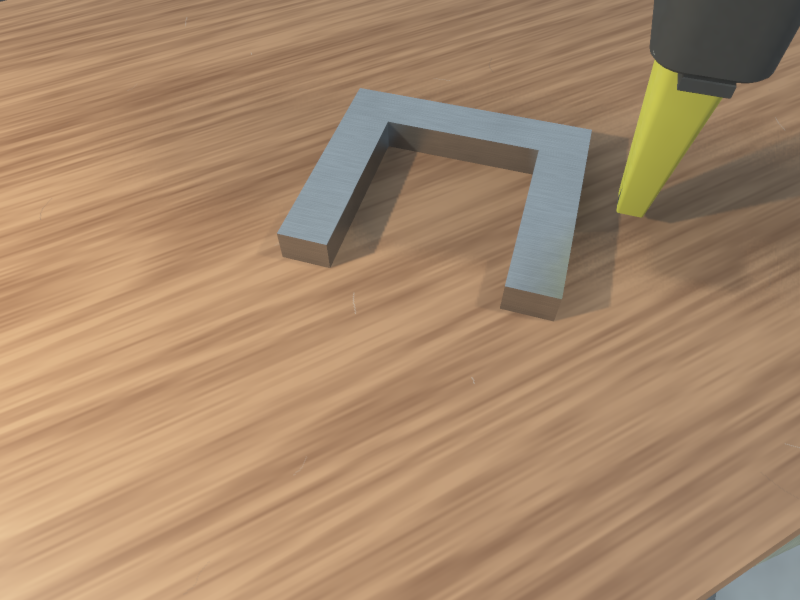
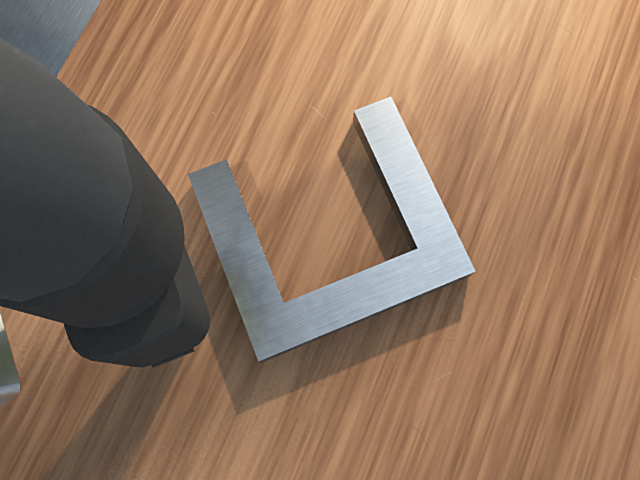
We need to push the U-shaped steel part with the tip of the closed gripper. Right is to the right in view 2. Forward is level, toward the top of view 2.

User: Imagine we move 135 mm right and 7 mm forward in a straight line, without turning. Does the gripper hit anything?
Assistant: Yes.
